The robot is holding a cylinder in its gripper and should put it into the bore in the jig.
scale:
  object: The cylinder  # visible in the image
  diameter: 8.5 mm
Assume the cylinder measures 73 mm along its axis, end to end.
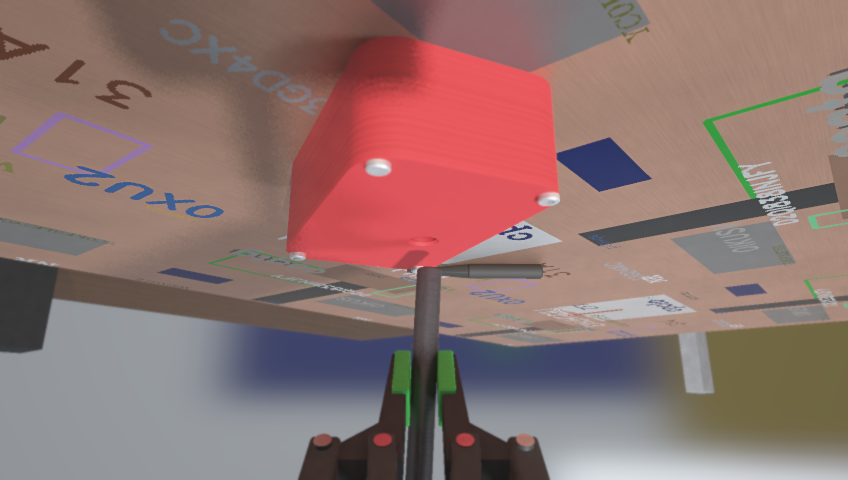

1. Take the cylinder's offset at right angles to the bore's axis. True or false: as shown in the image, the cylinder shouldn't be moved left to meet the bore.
False
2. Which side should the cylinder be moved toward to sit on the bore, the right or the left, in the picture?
left
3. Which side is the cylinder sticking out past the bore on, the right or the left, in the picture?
right
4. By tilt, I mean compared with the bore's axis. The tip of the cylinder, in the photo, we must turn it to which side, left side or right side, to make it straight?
left
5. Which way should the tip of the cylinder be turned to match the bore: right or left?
Left
